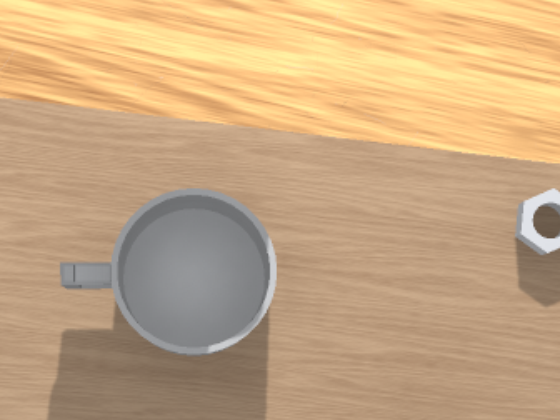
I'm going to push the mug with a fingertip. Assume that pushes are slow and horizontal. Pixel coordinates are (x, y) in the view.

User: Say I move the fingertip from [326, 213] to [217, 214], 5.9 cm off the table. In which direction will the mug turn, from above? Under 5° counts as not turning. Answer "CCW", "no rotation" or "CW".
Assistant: CCW
